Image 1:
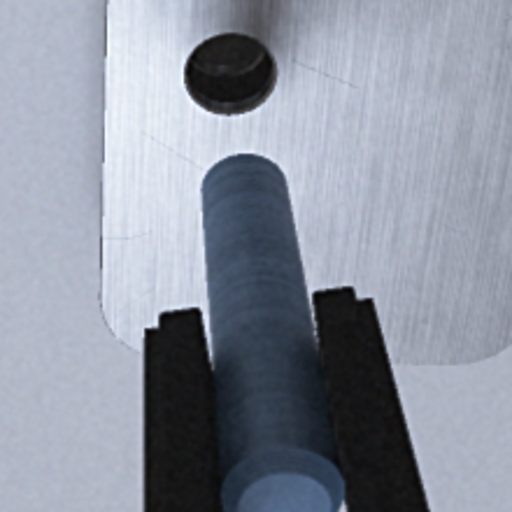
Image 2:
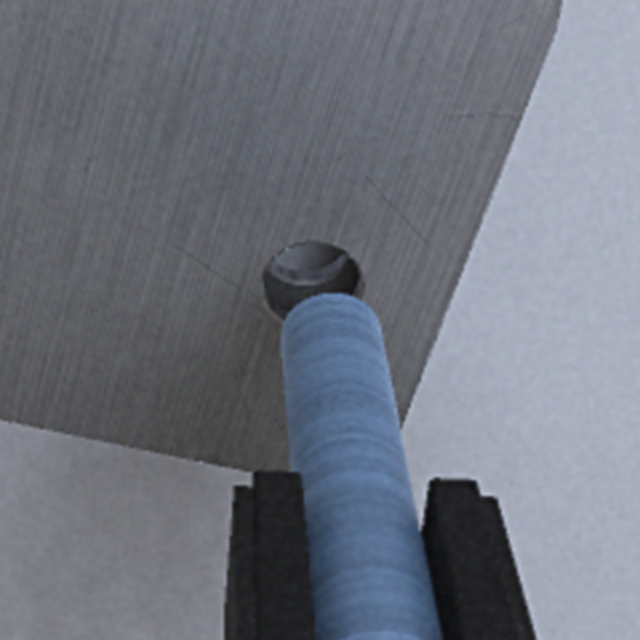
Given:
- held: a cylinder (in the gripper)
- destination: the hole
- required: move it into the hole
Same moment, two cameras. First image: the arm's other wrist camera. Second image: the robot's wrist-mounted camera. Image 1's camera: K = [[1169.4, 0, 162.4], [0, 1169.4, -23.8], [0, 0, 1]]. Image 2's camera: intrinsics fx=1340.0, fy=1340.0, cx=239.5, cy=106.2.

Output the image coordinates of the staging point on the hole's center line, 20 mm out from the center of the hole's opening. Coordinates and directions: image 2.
(319, 353)
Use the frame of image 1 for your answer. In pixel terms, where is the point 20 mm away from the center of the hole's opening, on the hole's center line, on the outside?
(237, 128)
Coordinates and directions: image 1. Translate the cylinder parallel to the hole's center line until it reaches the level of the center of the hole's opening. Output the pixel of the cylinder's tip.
(233, 111)
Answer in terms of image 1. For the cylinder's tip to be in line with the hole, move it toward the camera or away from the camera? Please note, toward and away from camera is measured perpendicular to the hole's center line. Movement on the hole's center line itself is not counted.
Toward
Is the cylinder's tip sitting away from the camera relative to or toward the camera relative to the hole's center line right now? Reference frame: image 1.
Away
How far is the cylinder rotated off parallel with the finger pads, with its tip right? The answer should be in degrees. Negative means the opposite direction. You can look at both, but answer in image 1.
0
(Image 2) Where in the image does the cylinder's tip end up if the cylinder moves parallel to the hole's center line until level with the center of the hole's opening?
(319, 246)
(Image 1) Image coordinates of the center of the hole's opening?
(230, 74)
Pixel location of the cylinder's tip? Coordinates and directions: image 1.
(243, 184)
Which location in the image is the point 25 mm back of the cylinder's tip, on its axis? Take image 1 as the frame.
(254, 273)
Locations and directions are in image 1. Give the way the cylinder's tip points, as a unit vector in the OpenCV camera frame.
[-0.01, -0.40, 0.92]
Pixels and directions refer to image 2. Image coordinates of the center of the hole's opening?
(312, 287)
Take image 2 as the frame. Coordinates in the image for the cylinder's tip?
(329, 328)
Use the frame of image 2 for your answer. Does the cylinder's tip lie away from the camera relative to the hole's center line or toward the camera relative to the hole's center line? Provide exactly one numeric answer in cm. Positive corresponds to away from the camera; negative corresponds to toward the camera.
-0.80
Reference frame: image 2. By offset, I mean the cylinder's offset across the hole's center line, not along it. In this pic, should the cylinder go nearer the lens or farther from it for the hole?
Farther
